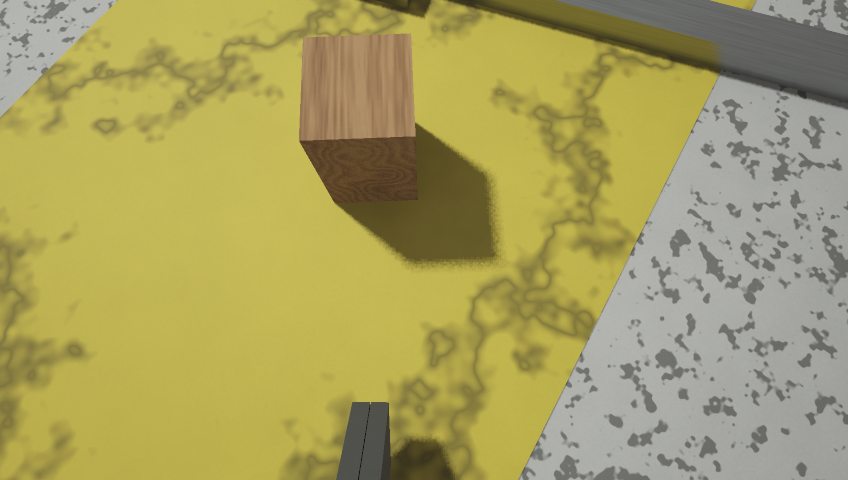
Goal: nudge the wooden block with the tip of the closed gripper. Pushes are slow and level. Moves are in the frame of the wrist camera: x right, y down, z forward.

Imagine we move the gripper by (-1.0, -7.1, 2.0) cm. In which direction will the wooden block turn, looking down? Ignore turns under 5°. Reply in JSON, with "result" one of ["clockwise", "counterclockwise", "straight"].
{"result": "clockwise"}

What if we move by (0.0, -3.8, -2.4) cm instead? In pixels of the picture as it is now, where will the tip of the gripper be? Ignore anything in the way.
(358, 290)

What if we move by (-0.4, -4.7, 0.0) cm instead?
(356, 245)

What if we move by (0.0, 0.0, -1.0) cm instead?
(367, 450)
